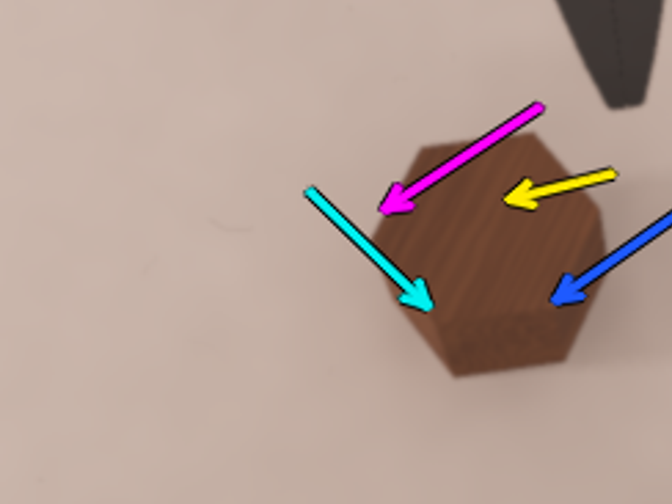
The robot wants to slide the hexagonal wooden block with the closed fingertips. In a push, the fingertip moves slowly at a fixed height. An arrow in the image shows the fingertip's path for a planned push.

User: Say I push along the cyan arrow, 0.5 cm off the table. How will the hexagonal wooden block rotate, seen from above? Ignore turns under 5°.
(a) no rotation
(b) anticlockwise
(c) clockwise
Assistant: b
